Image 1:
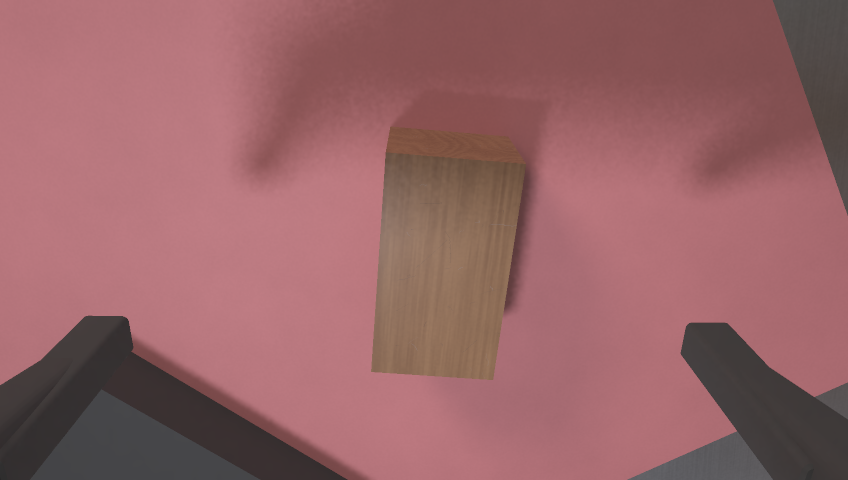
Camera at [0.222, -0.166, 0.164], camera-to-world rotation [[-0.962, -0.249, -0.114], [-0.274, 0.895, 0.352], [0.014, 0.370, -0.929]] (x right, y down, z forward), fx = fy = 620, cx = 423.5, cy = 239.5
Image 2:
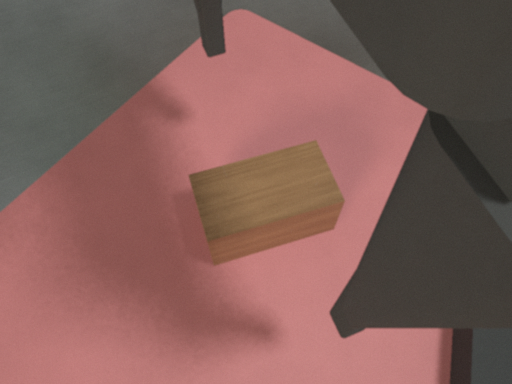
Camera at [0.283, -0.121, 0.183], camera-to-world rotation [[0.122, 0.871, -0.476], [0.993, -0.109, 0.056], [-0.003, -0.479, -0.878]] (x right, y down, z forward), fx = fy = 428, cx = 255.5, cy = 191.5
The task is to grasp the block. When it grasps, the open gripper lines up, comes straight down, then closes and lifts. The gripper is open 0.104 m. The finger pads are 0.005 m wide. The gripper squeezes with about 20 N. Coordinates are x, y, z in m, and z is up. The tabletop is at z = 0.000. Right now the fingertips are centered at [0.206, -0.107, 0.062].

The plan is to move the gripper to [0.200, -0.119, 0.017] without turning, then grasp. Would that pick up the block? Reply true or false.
true

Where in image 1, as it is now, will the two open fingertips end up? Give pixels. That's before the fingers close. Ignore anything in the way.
[239, 206] and [653, 212]

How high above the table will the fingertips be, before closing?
0.017 m

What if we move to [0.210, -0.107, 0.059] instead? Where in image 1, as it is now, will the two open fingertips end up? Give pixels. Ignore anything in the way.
[118, 322] and [661, 328]
